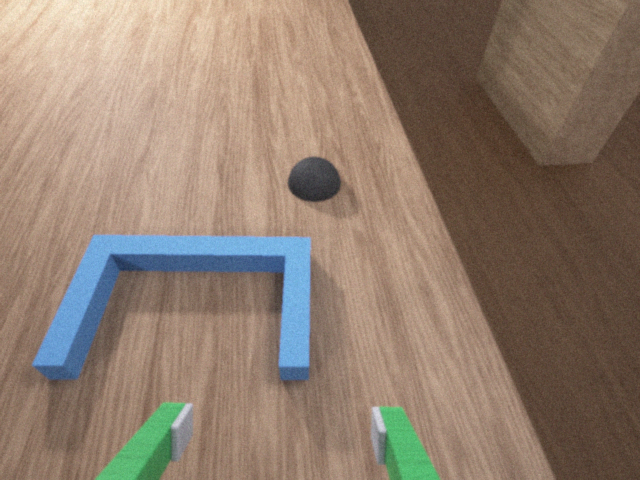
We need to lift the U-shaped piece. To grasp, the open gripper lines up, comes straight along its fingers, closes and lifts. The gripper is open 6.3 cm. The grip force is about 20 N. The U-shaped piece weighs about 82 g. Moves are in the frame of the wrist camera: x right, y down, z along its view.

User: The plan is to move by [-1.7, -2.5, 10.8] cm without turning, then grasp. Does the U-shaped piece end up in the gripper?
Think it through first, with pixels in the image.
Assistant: Open fingertips: [220, 302] and [322, 304]
Their height above the table: 1.2 cm
Way in: clear.
The fingers overlap it by 1.5 cm from their tips.
Width at the pads: 1.5 cm
Once gripped, the pads press on it head-on.
Weight: about 82 g
Center of mass: [196, 282]
The pads can hold that.
Answer: Yes

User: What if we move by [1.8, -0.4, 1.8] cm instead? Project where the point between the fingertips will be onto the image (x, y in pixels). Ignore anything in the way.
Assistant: [333, 390]

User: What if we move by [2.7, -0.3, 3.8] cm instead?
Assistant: [350, 376]

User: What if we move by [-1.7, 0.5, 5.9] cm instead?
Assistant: [259, 379]

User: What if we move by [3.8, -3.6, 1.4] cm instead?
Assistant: [384, 311]

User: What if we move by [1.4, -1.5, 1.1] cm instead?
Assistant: [321, 368]

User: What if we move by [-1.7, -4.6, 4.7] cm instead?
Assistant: [255, 278]
